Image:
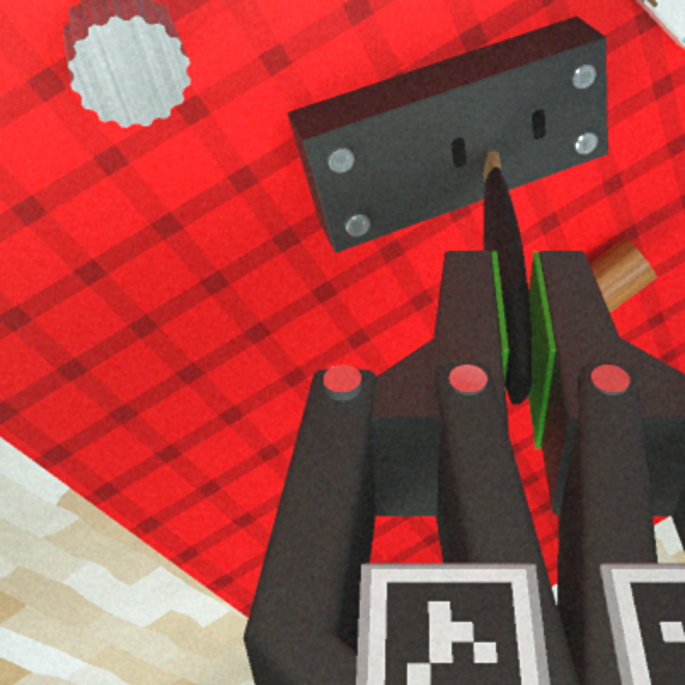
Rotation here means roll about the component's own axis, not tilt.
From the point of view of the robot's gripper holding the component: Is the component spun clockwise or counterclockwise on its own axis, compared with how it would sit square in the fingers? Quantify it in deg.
8 degrees clockwise

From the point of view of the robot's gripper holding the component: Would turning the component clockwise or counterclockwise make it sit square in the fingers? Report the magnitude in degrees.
8 degrees counterclockwise

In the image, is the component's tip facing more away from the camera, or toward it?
away

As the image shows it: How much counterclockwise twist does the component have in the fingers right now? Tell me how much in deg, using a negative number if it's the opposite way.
-8

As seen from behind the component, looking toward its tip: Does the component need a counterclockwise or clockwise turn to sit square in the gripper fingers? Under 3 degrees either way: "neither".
counterclockwise
